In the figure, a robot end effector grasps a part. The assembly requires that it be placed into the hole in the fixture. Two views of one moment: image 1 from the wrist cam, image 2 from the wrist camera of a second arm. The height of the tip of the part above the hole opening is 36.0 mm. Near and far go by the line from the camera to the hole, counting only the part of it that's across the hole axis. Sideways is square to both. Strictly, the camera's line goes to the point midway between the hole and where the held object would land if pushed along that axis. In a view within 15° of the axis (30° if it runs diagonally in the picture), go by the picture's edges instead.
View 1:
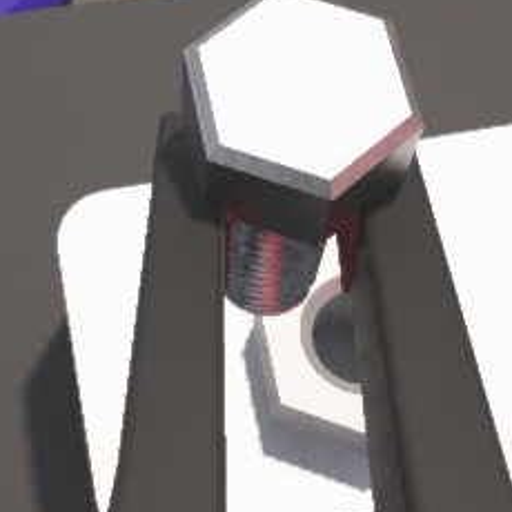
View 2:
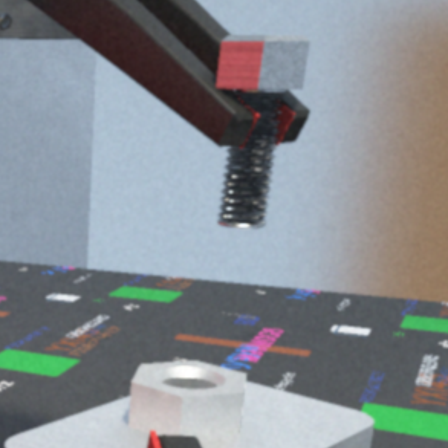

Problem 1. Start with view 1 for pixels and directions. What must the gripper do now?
Swing the part's tail end 2° towards the camera, pivoting on its tip. Move the part 1.39 cm right and 0.94 cm away from the camera. Then slide it straight in.

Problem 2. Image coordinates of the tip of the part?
(264, 269)

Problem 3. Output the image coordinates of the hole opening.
(362, 332)

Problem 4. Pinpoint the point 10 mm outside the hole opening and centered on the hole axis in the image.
(373, 310)

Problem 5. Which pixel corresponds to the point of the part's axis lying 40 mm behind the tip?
(300, 98)

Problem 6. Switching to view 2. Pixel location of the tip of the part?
(241, 224)

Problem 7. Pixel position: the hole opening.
(189, 377)

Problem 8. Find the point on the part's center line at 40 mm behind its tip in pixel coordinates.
(264, 49)

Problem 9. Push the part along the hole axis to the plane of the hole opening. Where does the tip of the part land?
(226, 363)

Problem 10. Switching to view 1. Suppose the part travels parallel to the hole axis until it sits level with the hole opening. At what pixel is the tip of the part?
(244, 356)

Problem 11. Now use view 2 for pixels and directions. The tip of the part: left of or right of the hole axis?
right
